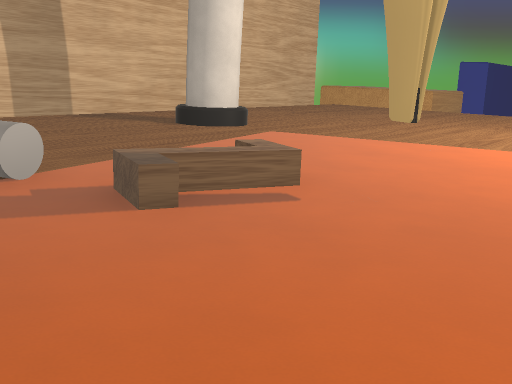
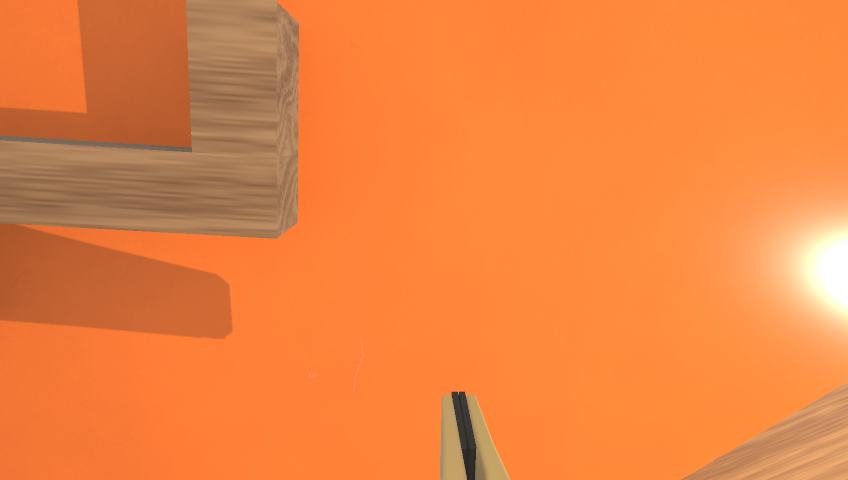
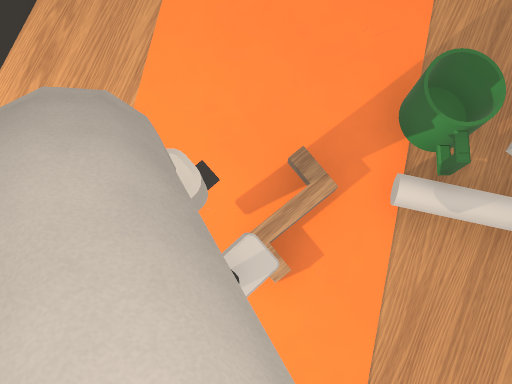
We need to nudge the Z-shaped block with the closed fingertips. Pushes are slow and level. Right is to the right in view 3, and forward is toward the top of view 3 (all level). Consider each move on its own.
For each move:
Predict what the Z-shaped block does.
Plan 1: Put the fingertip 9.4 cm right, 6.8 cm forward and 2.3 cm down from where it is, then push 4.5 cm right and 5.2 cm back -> It slides, and turns clockwise by about 40° (seen from above).
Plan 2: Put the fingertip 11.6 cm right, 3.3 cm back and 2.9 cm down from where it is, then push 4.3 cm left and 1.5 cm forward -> It slides, and turns clockwise by about 25° (seen from above).
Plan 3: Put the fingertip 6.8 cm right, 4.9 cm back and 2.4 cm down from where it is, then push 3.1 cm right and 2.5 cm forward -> It slides, and turns counterclockwise by about 10° (seen from above).
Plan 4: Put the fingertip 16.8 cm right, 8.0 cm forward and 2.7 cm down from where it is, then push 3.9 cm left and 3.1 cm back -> It slides along with almost no turn.
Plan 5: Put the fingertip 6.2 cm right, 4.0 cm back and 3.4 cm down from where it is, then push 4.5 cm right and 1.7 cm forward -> It slides, and turns counterclockwise by about 20° (seen from above).
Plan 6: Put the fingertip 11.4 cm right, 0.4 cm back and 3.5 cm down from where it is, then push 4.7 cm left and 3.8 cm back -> It slides, and turns clockwise by about 15° (seen from above).
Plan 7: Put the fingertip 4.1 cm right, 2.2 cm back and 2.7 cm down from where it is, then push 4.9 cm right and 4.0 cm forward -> It slides along with almost no turn.
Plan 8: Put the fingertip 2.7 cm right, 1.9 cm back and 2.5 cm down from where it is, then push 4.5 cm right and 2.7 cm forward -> It slides along with almost no turn.
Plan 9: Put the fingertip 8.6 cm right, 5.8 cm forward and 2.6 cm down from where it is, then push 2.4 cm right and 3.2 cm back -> It slides, and turns clockwise by about 15° (seen from above).
